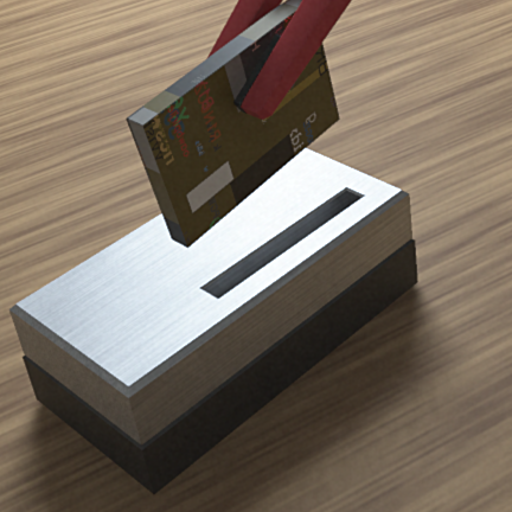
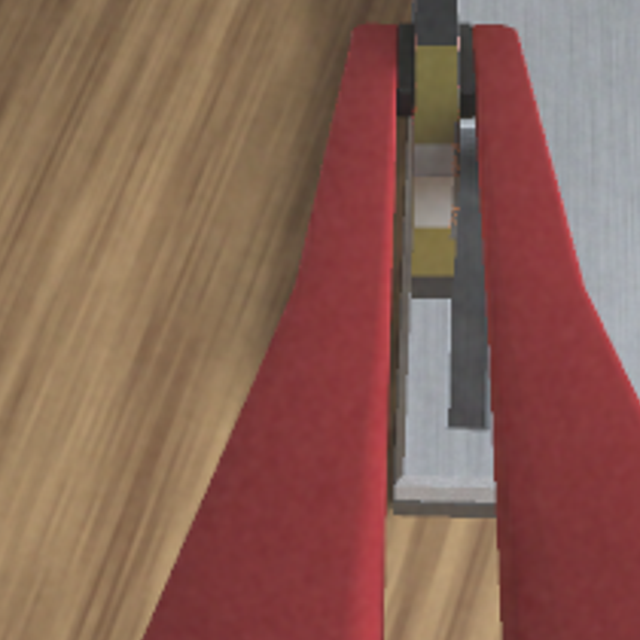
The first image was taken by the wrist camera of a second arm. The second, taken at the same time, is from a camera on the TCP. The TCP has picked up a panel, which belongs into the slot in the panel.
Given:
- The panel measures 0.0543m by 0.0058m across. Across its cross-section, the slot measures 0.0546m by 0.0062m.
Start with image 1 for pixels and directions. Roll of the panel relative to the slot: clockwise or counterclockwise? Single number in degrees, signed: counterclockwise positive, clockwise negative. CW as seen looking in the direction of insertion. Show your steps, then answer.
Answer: Across its leading end, its midline runs from x=179, y=244 to x=331, y=116
Matched to the slot, that would run from x=178, y=243 to x=333, y=117
So it's rolled about 1° counterclockwise
Final answer: 1
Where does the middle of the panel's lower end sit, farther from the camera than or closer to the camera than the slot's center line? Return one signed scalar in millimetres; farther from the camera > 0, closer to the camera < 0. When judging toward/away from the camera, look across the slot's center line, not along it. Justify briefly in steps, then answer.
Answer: Image 1: leading end at x=259, y=177, slot at x=286, y=239
Image 2: leading end at x=432, y=139, slot at x=470, y=271
Let g be the gap along the axis, d the offset away from image 1's camera, and s the offset to the right in image 1
s ≈ -4.3 mm
In image 1 it looks 15.9 mm out along the axis: 0.8 g + 0.6 d + 0.01 s = 15.9
In image 2 it looks -8.6 mm across the axis (right is positive): 0.84 d - 0.54 s = -8.6
Solving: g = 29.7 mm, d = -13.0 mm
Final answer: -13.0
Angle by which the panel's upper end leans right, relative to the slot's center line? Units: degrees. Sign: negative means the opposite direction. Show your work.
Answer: Leading end at x=259, y=177
30 mm back along its center line: x=230, y=77
If it were straight, that would be at x=242, y=68
The difference has a component of 13.3 px left
At about 4.4 px/mm, that's 13.3 / 4.4 = 3.0 mm
Its upper end leans asin(3.0 / 30) = 6° that way, so its leading end points right
Final answer: -6
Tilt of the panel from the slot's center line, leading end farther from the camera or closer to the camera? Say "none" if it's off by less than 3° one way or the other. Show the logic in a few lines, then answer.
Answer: Leading end at x=259, y=177
30 mm back along its center line: x=230, y=77
If it were straight, that would be at x=242, y=68
The difference has a component of 5.3 px closer to the camera
At about 2.04 px/mm, that's 5.3 / 2.04 = 2.6 mm
Its upper end leans asin(2.6 / 30) = 5° that way, so its leading end points farther from the camera
Final answer: farther
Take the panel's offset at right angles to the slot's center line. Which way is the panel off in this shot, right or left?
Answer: It's off to the left.
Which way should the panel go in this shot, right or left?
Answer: It should go right.
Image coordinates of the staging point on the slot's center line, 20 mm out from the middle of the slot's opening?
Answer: x=277, y=178
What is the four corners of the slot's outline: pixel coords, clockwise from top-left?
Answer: x=202, y=287, x=346, y=188, x=362, y=195, x=218, y=297
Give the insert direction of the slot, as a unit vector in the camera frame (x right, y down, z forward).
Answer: [0.10, 0.84, 0.54]
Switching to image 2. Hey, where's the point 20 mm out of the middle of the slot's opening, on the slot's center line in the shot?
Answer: x=475, y=231
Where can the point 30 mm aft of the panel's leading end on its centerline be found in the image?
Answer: x=435, y=25
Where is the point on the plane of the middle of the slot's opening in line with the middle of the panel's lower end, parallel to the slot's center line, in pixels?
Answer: x=429, y=207
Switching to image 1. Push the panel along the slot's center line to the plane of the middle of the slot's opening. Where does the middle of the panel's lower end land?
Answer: x=274, y=271
